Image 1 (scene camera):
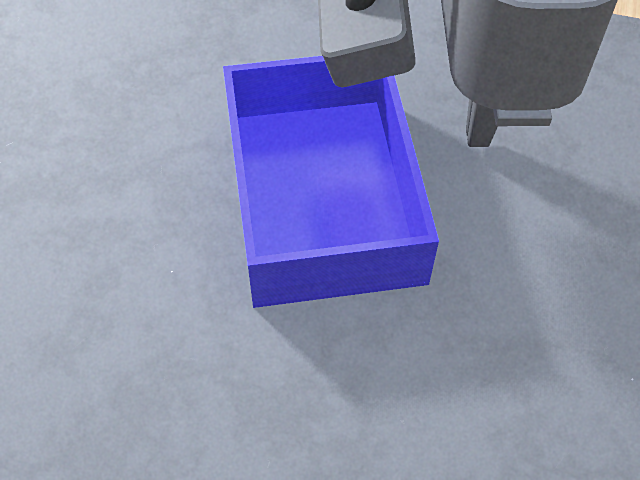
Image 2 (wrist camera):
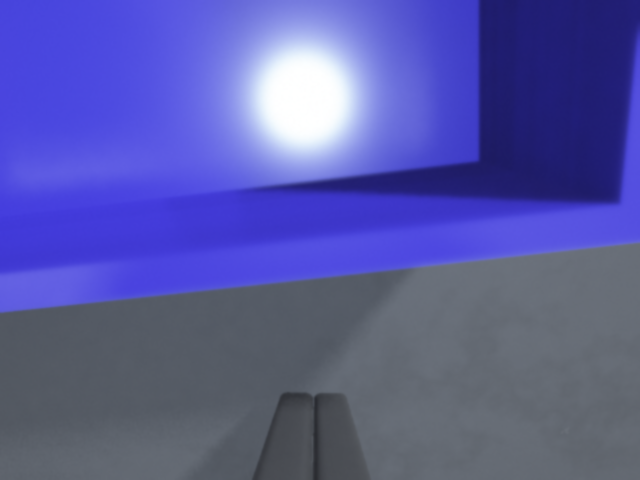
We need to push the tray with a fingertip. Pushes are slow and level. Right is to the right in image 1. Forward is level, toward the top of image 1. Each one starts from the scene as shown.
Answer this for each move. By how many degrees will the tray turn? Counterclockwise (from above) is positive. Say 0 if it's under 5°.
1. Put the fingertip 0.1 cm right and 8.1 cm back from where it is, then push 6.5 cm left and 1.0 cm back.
-23
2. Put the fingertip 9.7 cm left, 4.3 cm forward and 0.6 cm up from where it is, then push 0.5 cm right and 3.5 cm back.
0
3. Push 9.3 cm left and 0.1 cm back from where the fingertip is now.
33
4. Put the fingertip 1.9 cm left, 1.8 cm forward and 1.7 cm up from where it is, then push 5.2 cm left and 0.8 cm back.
18
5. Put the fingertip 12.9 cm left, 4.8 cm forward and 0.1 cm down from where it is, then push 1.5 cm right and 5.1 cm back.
8
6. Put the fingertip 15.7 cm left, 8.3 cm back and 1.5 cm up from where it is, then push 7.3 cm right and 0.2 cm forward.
28
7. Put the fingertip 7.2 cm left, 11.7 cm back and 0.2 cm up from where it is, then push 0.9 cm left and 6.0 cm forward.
0
